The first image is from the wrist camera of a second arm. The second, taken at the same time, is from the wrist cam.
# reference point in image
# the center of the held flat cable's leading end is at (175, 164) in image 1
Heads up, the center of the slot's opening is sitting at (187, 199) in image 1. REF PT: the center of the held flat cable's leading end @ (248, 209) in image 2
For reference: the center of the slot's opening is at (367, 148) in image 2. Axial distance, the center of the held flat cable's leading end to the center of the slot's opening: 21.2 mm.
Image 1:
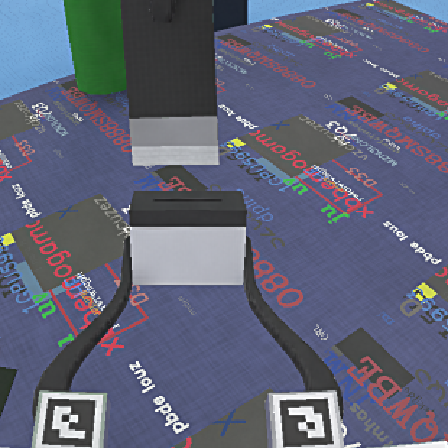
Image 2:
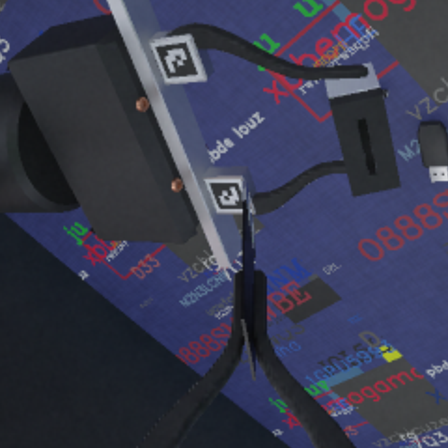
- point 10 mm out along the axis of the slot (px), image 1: (187, 166)
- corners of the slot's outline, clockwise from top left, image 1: (154, 198), (221, 198), (222, 201), (153, 201)
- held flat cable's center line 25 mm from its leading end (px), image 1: (168, 43)
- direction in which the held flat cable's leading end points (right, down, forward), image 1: [0.05, 0.90, 0.44]
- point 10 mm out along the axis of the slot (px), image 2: (372, 166)
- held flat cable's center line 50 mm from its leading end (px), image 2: (248, 335)
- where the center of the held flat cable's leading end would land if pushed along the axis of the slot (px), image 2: (249, 167)
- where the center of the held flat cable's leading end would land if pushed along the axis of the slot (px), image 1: (176, 255)

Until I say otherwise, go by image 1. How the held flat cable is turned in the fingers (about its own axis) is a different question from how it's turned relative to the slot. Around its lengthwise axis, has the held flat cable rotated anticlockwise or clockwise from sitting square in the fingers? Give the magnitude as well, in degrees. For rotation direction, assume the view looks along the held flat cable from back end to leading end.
anticlockwise, 8 degrees

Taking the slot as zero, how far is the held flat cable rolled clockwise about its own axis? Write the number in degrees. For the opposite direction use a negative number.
8

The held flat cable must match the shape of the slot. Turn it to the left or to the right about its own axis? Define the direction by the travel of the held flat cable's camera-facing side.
right

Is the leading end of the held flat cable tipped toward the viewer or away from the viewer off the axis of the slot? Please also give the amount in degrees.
toward, 1 degree

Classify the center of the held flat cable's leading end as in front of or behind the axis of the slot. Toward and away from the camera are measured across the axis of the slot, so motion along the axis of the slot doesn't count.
in front

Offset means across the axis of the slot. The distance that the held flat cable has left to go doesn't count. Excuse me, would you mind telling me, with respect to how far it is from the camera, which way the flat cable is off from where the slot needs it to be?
Too near the camera

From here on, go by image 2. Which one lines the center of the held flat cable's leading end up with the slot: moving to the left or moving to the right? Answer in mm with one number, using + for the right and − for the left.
34.8

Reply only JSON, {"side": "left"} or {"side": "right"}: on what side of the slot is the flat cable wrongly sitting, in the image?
{"side": "left"}
